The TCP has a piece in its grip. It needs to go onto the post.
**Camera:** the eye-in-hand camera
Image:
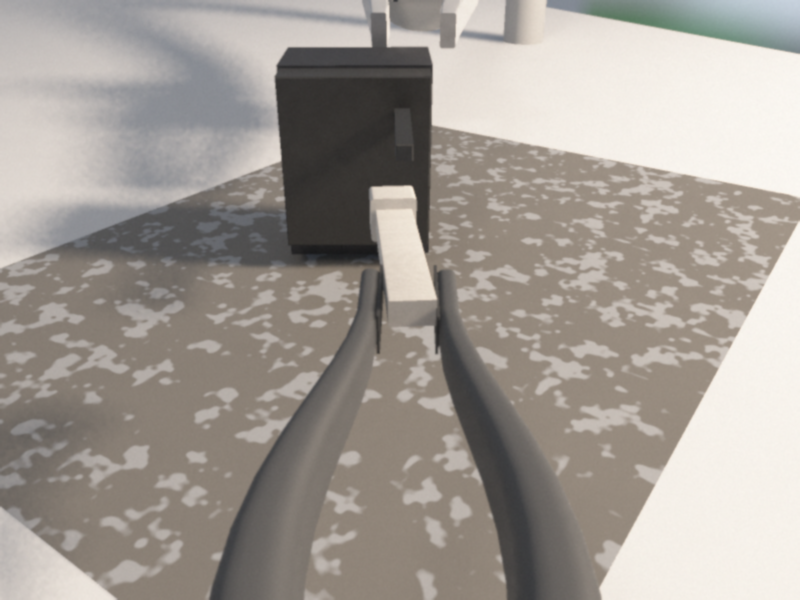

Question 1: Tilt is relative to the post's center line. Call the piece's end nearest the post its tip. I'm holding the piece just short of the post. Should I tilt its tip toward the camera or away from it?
Toward the camera.

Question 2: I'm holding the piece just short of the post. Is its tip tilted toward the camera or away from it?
Away from the camera.

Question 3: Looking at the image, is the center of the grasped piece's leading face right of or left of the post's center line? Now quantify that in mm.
5 mm left

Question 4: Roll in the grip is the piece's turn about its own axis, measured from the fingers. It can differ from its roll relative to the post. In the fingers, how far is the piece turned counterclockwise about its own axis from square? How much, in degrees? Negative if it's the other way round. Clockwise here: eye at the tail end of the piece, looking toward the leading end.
0

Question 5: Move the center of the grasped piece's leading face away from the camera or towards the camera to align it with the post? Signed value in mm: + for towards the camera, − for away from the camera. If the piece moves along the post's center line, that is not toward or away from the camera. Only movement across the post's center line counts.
-5

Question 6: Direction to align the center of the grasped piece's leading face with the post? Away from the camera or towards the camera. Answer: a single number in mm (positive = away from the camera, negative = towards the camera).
5
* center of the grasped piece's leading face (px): [391, 206]
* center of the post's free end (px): [404, 153]
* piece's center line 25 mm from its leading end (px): [397, 238]
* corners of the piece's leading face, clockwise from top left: [369, 186], [412, 185], [412, 226], [370, 227]
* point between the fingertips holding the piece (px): [408, 282]
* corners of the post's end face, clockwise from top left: [397, 146], [412, 146], [412, 160], [397, 160]
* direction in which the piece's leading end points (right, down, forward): [-0.08, -0.44, 0.90]
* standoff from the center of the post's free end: 63 mm
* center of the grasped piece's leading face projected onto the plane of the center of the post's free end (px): [390, 140]
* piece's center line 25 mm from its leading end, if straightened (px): [391, 244]
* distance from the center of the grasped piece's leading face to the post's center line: 7 mm
